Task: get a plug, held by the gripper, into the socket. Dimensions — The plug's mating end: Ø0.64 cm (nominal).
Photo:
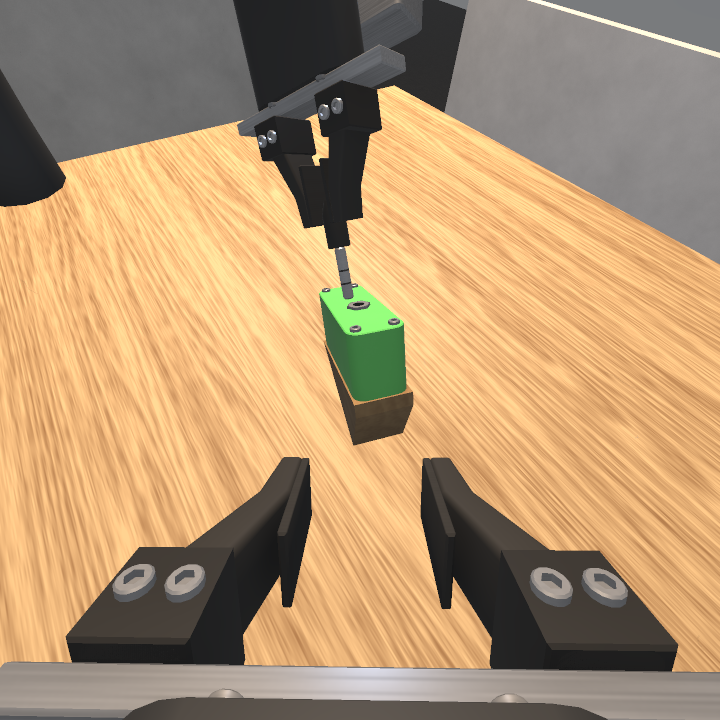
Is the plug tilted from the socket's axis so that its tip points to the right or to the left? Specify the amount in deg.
4° right

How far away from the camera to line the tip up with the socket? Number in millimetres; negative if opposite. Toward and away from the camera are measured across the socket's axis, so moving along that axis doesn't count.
-4.1

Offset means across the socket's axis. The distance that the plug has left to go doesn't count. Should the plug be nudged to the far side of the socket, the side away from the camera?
No

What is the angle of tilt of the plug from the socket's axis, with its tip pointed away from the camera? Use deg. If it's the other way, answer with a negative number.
-6
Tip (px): (348, 298)
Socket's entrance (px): (358, 304)
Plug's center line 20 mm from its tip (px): (342, 264)
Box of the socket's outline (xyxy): [352, 302, 364, 306]
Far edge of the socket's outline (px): (358, 302)
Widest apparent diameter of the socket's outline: 12 px
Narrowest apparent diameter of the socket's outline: 4 px
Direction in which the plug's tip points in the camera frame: [0.17, 0.92, 0.35]
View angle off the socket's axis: 72°
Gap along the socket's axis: 2.8 mm
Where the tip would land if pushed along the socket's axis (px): (349, 303)
